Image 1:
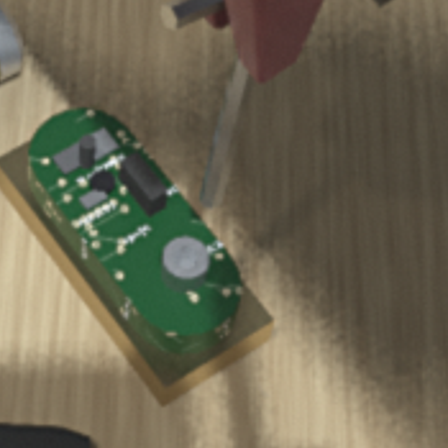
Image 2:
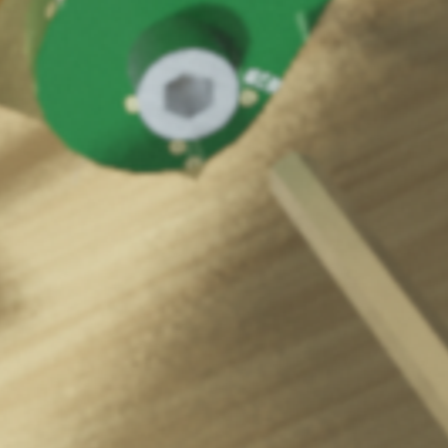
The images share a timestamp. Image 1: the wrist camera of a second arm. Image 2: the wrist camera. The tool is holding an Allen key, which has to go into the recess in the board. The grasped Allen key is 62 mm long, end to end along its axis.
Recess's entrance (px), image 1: [186, 257]
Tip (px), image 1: [210, 200]
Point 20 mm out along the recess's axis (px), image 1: [195, 205]
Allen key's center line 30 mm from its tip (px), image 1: [237, 94]
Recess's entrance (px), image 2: [188, 95]
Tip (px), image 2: [292, 171]
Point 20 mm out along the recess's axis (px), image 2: [232, 222]
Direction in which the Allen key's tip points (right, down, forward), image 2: [-0.32, -0.43, 0.84]
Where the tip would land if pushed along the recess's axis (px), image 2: [260, 96]
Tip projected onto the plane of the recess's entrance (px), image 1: [204, 233]
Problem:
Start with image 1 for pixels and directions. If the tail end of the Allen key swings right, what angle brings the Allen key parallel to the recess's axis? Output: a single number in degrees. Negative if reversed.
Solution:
-3
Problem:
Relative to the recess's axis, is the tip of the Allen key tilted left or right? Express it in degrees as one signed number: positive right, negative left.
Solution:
-3
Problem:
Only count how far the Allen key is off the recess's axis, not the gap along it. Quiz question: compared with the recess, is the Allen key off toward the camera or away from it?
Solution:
Away from it
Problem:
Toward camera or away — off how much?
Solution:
6.0 mm away from the camera.
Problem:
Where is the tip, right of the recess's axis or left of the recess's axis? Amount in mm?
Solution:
Right, 2.5 mm
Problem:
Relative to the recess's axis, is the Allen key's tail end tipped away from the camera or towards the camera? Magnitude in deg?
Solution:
Away, 9°
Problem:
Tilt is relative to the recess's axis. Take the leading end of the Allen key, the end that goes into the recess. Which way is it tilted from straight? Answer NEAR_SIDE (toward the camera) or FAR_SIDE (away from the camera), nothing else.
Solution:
NEAR_SIDE
